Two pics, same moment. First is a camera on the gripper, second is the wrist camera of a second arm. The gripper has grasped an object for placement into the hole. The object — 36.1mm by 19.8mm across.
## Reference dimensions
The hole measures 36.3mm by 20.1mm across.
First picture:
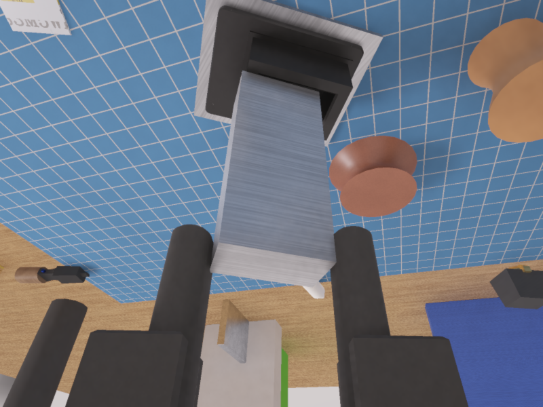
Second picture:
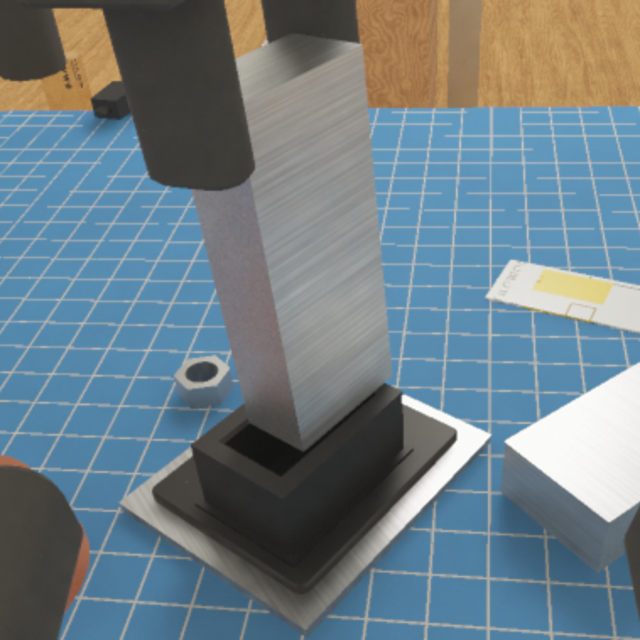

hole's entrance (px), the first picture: (291, 104)
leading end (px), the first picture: (275, 99)
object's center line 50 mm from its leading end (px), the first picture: (273, 178)
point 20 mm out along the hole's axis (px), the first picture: (292, 130)
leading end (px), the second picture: (322, 398)
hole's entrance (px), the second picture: (299, 417)
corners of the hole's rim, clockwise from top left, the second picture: (223, 440), (315, 368), (371, 394), (280, 473)
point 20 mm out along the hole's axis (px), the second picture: (291, 357)
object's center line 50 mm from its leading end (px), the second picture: (294, 232)
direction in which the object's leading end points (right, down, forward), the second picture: [0.10, 0.75, 0.65]
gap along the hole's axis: 1.0 mm
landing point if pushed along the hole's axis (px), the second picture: (322, 401)
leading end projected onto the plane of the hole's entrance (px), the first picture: (275, 98)
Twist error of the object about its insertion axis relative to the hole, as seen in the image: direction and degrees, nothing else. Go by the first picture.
clockwise 1.5°
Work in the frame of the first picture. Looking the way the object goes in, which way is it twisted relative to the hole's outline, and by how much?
Clockwise, 1.5°
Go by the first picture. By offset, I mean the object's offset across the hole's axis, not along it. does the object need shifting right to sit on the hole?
yes
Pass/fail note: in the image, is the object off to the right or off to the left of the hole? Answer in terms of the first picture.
Off to the left
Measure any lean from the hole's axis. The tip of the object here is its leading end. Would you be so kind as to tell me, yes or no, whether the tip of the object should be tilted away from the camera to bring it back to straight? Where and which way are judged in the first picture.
Yes
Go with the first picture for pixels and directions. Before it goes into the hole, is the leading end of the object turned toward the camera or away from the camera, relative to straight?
toward
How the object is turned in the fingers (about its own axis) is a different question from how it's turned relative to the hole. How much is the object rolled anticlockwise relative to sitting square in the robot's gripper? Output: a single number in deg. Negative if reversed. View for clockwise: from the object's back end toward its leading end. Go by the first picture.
-17.4
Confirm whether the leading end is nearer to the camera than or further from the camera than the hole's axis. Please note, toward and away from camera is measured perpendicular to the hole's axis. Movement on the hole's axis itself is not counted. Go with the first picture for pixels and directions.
nearer
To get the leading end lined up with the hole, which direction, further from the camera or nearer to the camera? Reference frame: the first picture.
further
